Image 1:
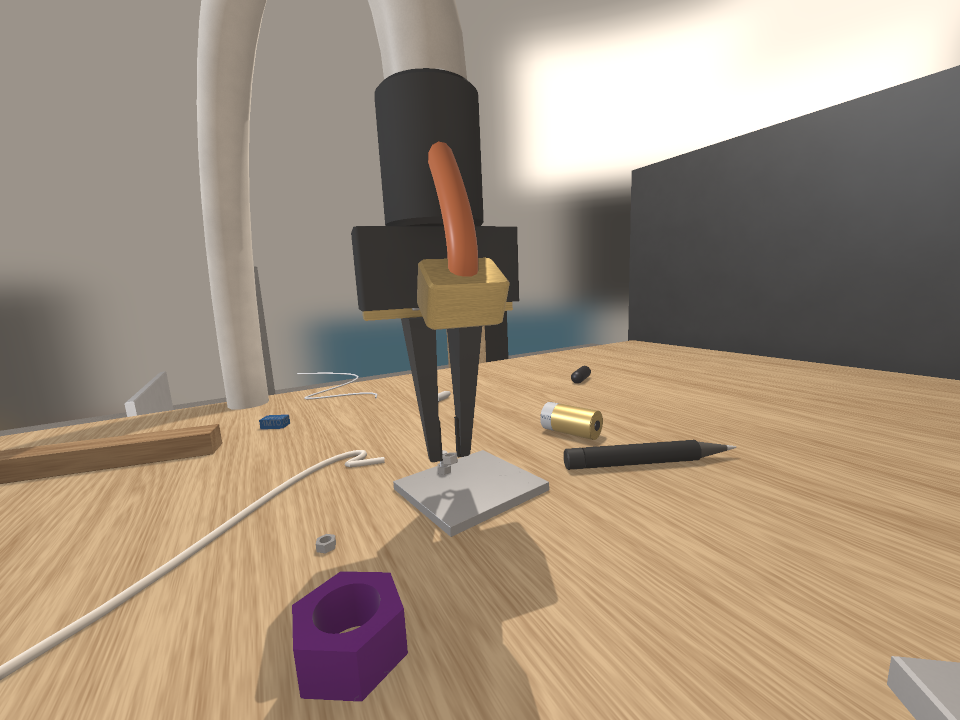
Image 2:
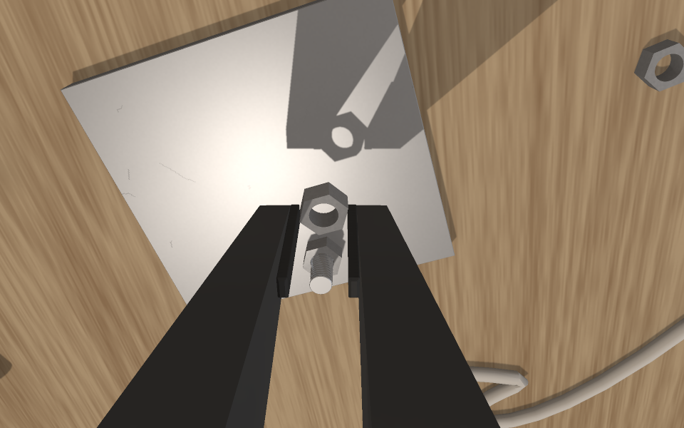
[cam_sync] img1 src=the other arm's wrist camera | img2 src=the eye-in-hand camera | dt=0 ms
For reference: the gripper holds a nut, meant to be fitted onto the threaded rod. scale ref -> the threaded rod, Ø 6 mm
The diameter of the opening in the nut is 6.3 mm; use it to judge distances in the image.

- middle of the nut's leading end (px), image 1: [450, 462]
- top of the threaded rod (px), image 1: [443, 452]
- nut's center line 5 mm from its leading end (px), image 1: [449, 455]
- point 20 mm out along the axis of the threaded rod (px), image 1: [441, 425]
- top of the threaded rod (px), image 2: [320, 285]
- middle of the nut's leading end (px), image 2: [323, 201]
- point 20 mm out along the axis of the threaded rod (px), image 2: [317, 341]
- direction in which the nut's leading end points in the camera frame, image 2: [-0.04, -0.60, 0.80]
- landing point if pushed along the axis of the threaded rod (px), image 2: [323, 196]
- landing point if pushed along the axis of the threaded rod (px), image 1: [450, 466]

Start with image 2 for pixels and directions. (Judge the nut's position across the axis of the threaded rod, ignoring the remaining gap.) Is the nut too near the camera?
Yes

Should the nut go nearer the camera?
No

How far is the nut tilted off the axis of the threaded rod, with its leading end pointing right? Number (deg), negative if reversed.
-3.0

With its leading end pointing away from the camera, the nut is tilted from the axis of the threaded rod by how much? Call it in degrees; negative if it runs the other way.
-7.9

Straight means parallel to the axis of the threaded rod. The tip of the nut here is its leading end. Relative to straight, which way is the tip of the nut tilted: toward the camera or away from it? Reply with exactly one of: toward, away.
toward
